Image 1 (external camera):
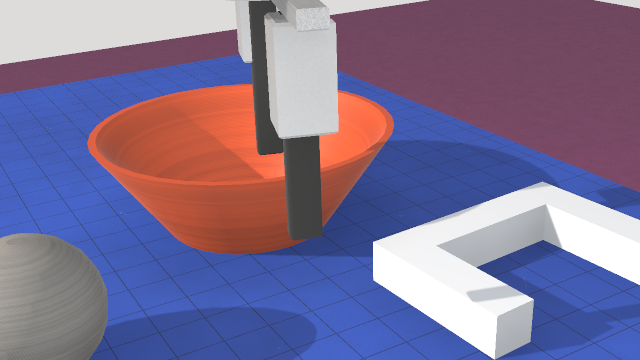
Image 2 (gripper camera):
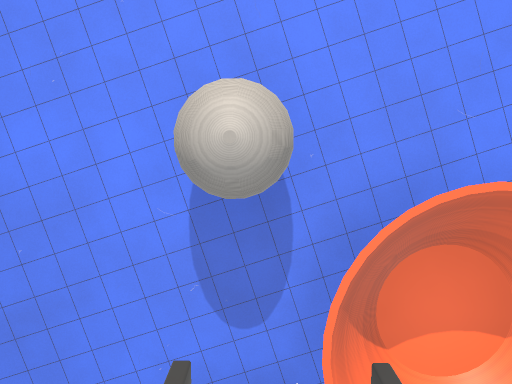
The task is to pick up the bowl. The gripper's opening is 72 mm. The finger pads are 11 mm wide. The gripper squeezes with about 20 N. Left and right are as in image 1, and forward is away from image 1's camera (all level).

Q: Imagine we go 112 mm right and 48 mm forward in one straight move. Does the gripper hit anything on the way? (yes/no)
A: no
